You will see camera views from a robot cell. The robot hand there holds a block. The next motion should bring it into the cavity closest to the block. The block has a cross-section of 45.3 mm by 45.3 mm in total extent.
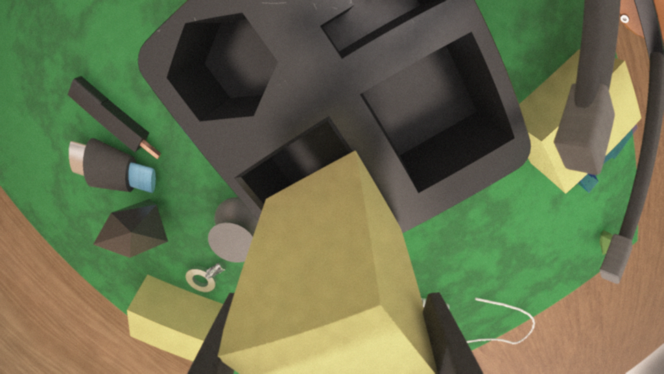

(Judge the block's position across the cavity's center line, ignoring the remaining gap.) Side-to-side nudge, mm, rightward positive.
-10.8 mm
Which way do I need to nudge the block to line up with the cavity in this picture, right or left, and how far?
Left, 10.8 mm
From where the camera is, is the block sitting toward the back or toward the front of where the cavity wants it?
back
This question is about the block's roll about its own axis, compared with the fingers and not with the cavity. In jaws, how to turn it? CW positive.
+31°
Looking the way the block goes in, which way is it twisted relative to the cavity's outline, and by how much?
Clockwise, 2°
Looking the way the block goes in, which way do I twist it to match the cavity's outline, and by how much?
Counterclockwise, 2°
